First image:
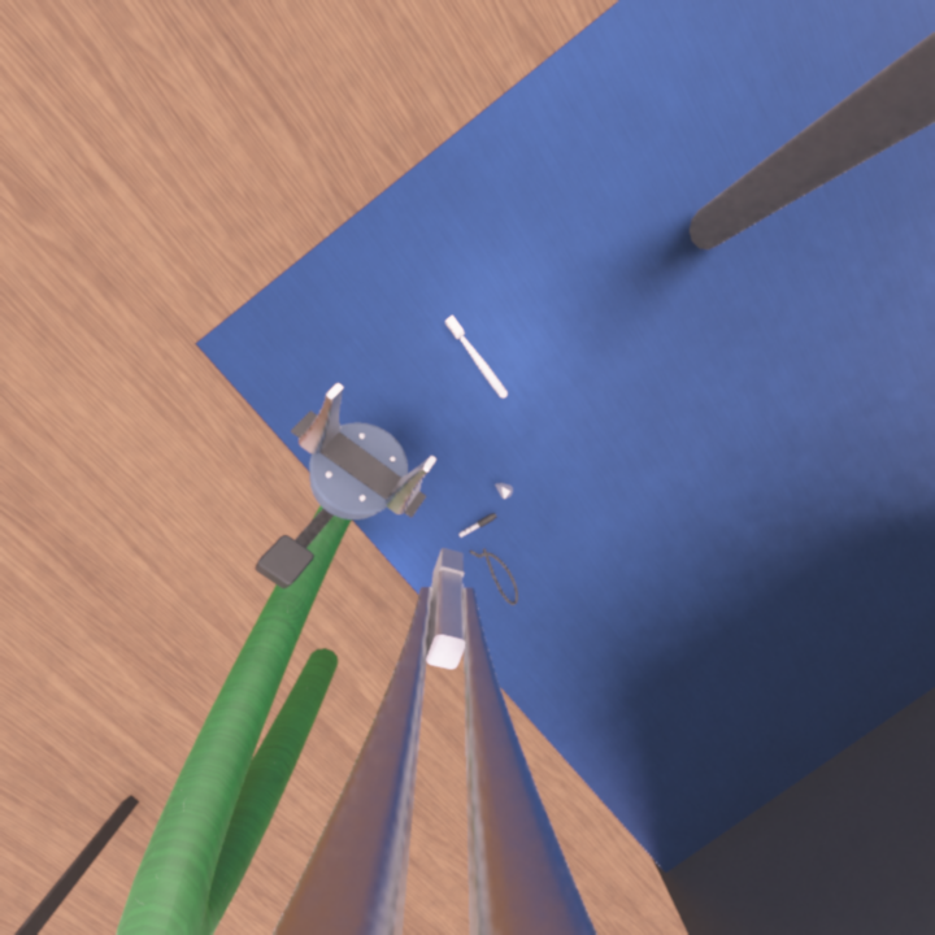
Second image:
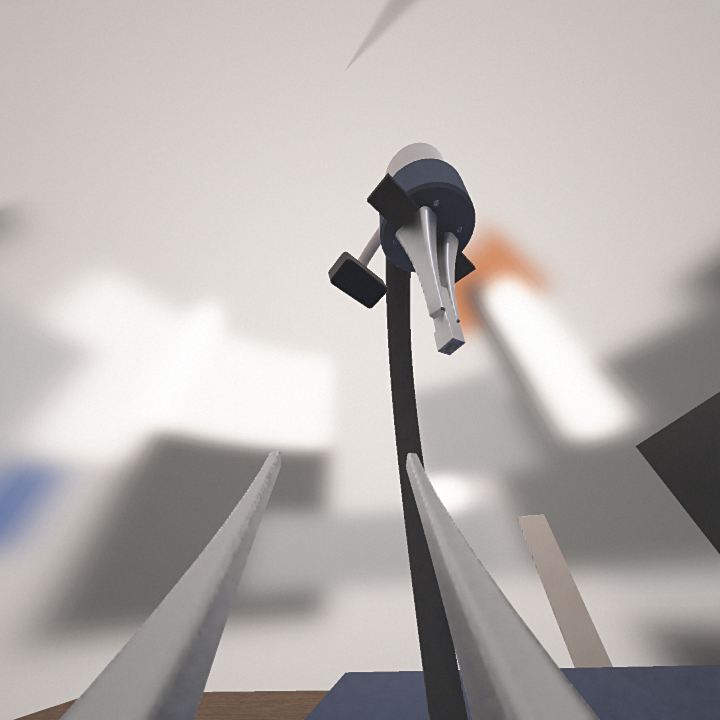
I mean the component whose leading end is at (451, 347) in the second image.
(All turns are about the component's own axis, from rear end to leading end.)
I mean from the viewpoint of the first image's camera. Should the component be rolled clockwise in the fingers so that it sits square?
No

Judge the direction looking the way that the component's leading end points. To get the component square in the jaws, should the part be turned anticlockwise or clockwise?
Anticlockwise

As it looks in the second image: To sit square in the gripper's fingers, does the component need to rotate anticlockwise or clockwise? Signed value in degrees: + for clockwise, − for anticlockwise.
16

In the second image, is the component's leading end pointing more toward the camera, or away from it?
Toward
